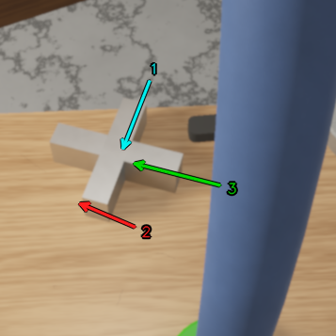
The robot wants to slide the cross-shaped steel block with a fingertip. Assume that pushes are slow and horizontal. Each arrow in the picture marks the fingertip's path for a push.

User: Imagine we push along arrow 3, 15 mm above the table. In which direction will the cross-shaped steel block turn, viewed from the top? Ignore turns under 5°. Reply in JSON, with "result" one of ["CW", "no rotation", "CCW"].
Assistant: {"result": "no rotation"}
